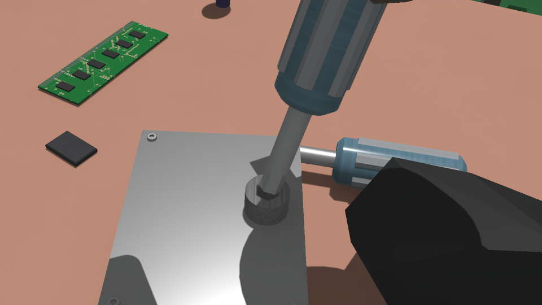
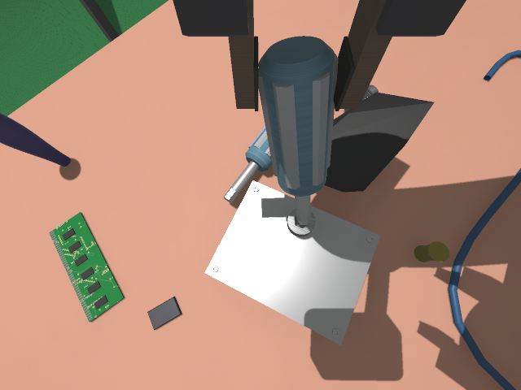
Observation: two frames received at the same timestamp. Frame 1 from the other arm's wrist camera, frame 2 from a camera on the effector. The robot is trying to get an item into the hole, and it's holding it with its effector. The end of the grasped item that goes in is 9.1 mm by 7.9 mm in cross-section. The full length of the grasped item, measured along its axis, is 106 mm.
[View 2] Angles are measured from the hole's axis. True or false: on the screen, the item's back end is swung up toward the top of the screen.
True
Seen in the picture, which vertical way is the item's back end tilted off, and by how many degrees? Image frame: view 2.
Up, 20°
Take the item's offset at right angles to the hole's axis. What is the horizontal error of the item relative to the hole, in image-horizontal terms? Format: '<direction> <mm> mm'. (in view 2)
right 1.2 mm
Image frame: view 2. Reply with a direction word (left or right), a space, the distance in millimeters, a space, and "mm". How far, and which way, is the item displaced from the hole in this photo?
right 1.2 mm
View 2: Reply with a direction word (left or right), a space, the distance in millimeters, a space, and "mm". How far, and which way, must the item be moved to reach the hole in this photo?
left 1.2 mm
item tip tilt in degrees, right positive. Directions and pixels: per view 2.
6
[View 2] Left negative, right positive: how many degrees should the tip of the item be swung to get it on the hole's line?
-6°
